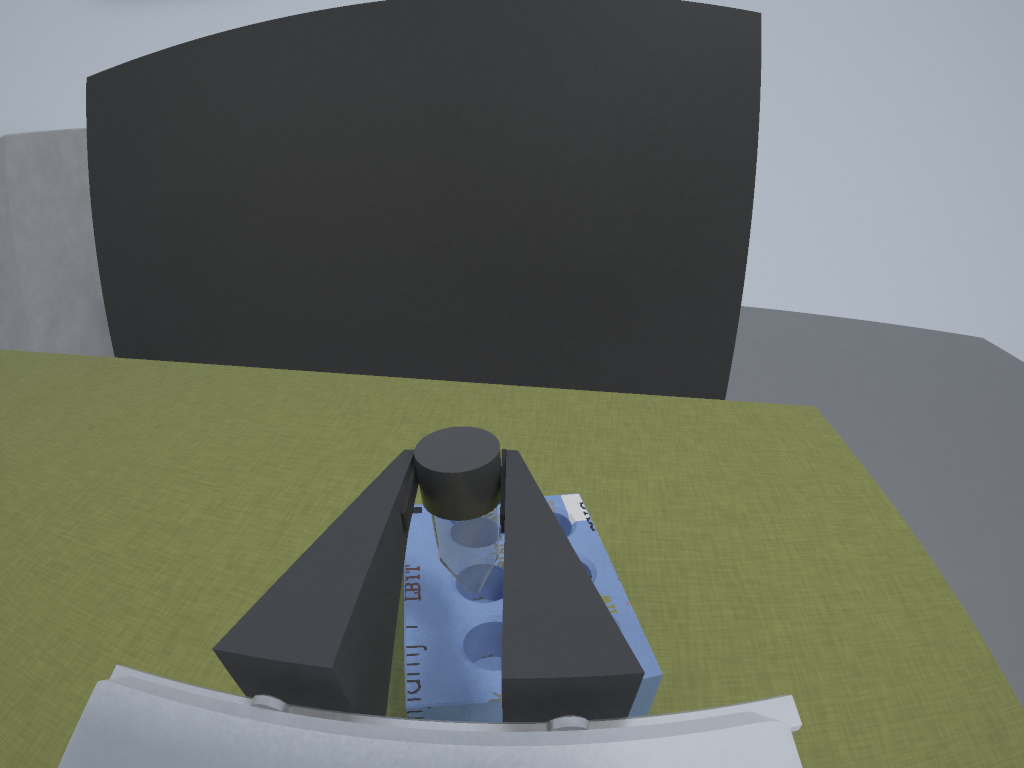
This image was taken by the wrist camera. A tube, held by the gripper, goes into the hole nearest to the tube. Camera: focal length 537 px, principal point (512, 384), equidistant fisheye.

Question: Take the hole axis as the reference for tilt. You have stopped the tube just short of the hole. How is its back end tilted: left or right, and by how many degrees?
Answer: Left, 3.7°
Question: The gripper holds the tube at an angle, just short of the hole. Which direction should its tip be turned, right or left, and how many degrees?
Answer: Left, 3.7 degrees
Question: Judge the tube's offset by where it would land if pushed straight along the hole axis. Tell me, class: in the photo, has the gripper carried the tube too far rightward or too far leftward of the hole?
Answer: It has carried it too far leftward.
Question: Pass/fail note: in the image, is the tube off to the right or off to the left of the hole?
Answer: Off to the left
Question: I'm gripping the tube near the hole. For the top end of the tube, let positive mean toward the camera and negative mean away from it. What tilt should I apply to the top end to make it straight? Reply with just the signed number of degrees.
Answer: -2.2
